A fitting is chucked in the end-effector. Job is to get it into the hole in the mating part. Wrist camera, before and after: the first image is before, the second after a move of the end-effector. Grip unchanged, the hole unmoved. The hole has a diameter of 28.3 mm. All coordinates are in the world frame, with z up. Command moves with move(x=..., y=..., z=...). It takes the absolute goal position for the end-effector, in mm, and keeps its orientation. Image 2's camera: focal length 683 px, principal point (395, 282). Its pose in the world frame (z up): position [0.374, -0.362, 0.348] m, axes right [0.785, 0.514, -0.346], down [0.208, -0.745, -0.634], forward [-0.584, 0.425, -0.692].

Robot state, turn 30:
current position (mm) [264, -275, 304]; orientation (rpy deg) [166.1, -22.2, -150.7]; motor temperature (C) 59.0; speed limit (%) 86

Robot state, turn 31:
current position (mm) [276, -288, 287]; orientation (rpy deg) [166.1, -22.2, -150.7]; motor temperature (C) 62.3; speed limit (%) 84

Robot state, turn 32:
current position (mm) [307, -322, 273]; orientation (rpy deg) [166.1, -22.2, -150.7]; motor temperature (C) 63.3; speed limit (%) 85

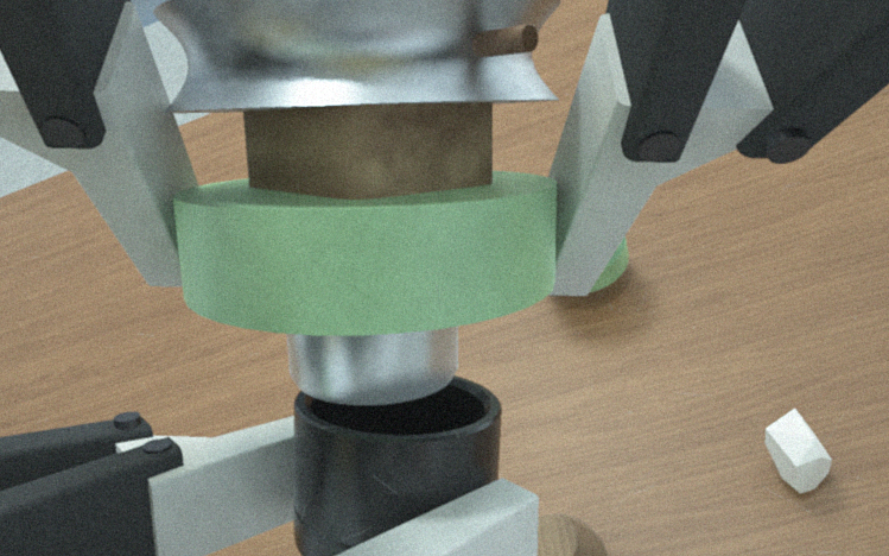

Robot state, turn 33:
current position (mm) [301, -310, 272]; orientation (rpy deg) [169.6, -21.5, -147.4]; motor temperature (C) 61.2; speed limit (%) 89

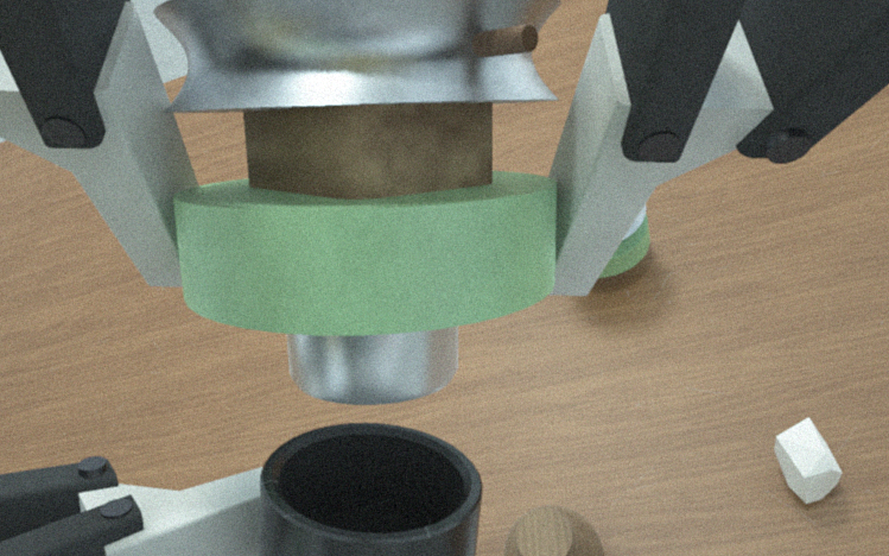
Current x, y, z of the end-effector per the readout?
[301, -310, 272]
